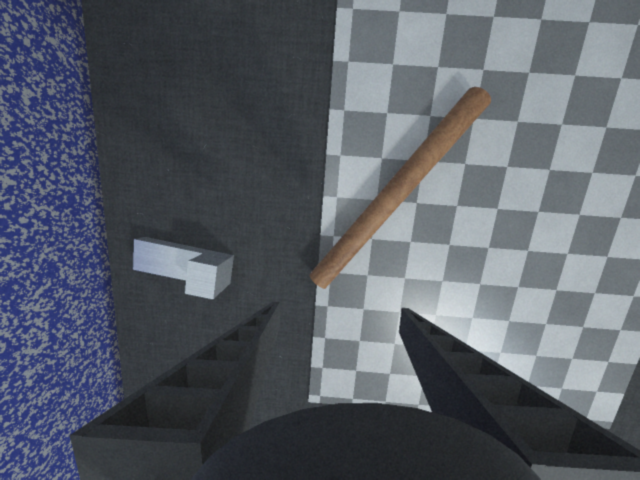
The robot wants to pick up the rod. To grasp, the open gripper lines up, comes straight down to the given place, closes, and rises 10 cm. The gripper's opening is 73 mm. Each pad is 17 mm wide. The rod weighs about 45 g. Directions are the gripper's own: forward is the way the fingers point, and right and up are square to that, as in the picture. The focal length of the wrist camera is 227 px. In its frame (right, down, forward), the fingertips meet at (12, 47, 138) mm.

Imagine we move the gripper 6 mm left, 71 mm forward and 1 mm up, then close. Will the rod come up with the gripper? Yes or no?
No

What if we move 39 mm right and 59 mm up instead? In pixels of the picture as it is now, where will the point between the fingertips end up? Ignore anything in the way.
(415, 224)

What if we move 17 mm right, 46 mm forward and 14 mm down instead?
(356, 303)

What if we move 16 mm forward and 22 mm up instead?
(339, 274)

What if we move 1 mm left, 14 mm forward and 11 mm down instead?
(335, 320)

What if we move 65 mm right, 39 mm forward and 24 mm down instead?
(417, 321)

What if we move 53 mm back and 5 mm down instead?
(345, 404)
